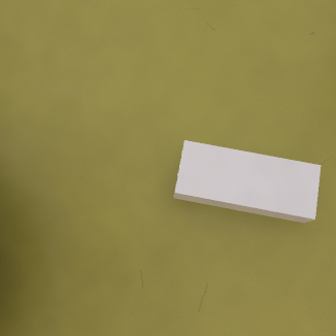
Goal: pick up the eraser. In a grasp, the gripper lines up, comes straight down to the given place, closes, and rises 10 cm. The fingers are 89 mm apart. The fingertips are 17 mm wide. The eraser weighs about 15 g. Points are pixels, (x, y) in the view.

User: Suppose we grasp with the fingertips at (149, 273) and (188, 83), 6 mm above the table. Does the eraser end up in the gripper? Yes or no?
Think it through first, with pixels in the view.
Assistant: Way in: clear.
The fingers overlap it by 7 mm from their tips.
Width at the pads: 23 mm
Once gripped, the pads press on it head-on.
Weight: about 15 g
Center of mass: (245, 182), 28 mm horizontally from the middle of where it's gripped
The pads can hold that.
Answer: Yes
